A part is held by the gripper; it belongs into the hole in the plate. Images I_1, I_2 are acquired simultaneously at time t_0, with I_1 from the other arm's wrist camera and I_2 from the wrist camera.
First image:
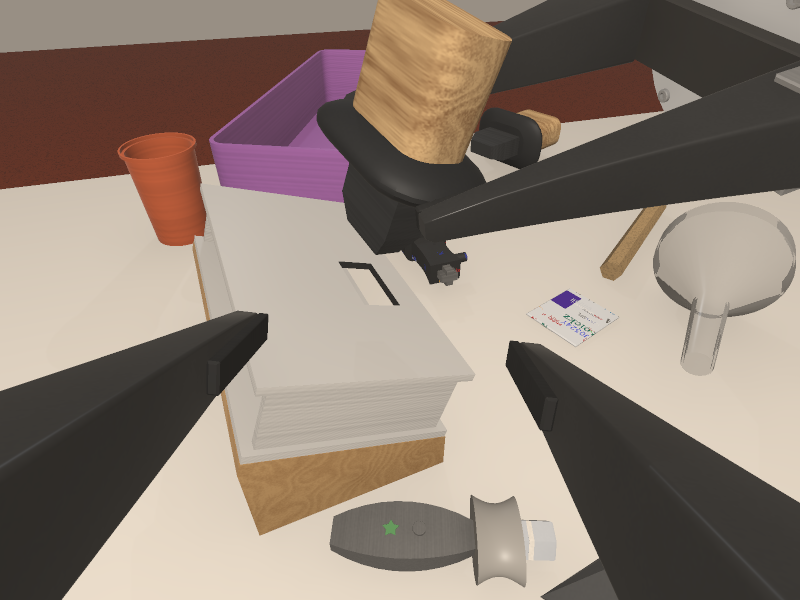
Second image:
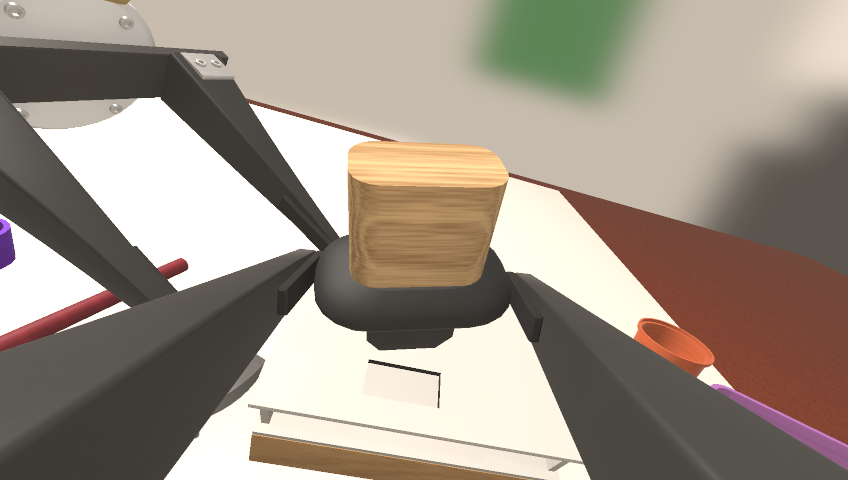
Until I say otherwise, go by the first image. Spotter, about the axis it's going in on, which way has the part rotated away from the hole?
Counterclockwise

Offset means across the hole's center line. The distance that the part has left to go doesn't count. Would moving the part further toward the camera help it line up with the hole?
No

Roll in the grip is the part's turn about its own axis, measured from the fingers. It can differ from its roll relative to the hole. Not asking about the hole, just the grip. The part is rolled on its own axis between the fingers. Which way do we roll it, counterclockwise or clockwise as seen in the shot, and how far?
Clockwise, 11°

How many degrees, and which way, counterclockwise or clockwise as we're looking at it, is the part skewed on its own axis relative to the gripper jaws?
11 degrees counterclockwise

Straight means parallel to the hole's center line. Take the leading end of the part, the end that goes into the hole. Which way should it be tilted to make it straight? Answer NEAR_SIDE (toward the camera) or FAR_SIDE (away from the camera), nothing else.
NEAR_SIDE

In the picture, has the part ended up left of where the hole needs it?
Yes

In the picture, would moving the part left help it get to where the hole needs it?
No
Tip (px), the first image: [372, 235]
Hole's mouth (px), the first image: [368, 282]
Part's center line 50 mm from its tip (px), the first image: [421, 85]
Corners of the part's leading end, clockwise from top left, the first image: [347, 220], [369, 218], [398, 252], [375, 255]
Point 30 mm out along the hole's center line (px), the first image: [392, 207]
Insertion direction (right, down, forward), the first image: [-0.30, 0.82, 0.48]
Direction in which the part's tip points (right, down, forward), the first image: [-0.30, 0.73, 0.61]
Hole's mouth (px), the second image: [403, 383]
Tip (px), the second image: [406, 338]
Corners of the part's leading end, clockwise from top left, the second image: [378, 328], [431, 326], [435, 347], [379, 350]
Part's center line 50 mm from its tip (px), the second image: [420, 224]
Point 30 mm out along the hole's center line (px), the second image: [422, 341]
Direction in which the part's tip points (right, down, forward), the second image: [-0.11, 0.77, 0.63]
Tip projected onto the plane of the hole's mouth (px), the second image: [395, 366]
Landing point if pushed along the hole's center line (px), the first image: [356, 287]
